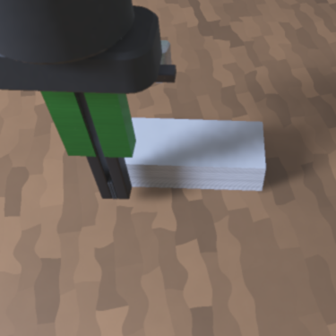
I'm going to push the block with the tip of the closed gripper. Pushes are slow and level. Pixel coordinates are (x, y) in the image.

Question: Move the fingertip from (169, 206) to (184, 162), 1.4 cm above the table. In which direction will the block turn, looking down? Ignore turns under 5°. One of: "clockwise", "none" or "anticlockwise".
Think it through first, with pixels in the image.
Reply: In the image, it goes mostly up.
The center of mass is at (186, 153).
The push's line passes through the center of mass.
Pushing up, through the center of mass, slides it with almost no turn.
Answer: none
